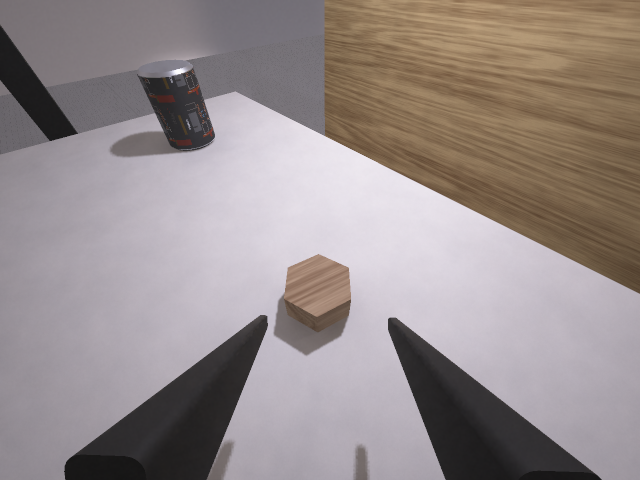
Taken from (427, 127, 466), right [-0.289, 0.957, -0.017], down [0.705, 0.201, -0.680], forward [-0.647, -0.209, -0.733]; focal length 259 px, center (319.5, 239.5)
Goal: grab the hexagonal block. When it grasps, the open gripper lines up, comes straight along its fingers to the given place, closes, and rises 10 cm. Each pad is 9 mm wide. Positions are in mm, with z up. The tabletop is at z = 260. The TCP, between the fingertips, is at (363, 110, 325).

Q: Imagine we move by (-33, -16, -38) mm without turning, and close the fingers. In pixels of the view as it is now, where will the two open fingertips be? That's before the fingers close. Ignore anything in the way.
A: (275, 299) and (363, 301)

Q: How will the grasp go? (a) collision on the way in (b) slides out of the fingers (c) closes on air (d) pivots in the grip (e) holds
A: b

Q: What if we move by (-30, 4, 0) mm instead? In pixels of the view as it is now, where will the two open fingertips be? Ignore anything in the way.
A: (292, 280) and (399, 282)

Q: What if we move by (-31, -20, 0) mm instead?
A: (259, 272) and (362, 273)

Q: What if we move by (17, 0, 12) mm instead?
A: (248, 341) and (387, 344)

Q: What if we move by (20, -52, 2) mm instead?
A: (167, 328) and (288, 330)

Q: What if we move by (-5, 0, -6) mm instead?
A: (272, 319) and (387, 321)

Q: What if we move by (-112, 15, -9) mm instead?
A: (339, 213) and (419, 214)

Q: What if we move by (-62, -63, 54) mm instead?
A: (203, 166) and (312, 166)
